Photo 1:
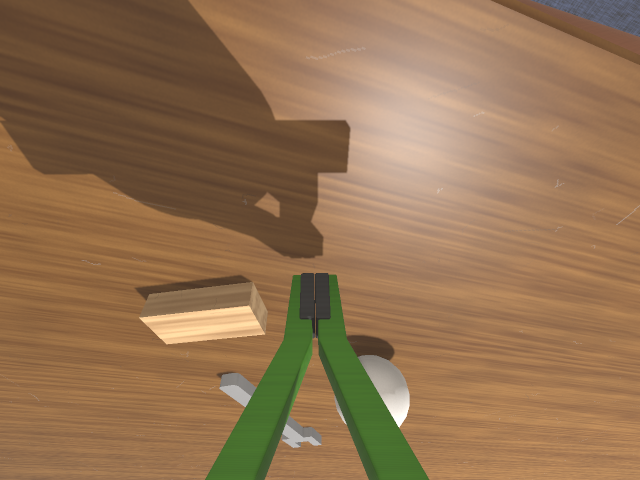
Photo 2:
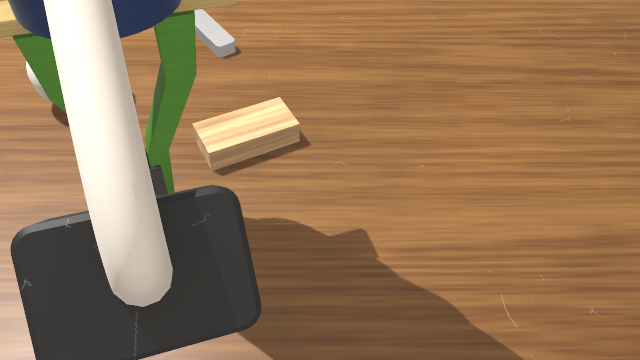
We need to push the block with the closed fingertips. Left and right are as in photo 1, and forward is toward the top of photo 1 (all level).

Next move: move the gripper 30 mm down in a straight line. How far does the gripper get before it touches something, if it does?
About 16 mm
